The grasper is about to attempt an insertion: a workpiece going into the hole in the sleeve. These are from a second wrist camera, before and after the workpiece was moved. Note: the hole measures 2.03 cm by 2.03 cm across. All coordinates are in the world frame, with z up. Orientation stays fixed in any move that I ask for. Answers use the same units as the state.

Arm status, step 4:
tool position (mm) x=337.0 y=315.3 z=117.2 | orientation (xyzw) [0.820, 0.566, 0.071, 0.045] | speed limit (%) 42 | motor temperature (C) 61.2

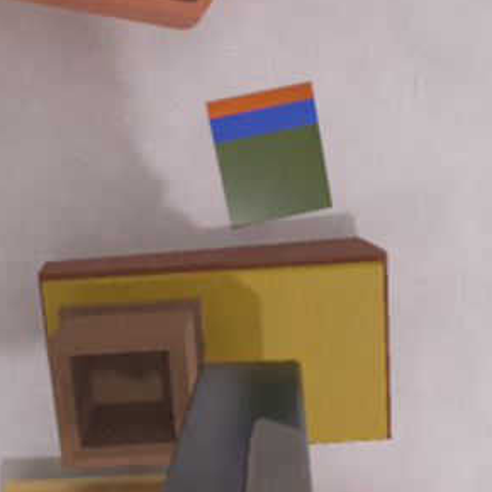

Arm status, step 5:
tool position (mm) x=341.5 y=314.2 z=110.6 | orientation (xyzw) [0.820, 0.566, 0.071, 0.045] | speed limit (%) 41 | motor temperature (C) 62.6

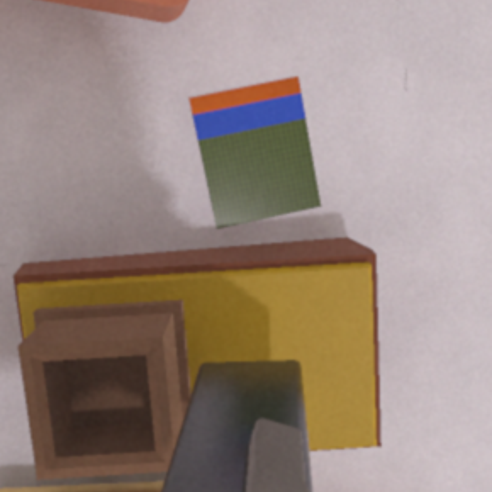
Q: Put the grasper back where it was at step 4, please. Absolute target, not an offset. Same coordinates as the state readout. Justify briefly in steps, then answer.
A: Now at x=341.5 y=314.2 z=110.6
Move by x=-4.5 y=1.1 z=6.6
x: 341.5 - 4.5 = 337.0
y: 314.2 + 1.1 = 315.3
z: 110.6 + 6.6 = 117.2
=> x=337.0 y=315.3 z=117.2
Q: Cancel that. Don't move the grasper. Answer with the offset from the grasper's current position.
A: x=0.0 y=0.0 z=0.0
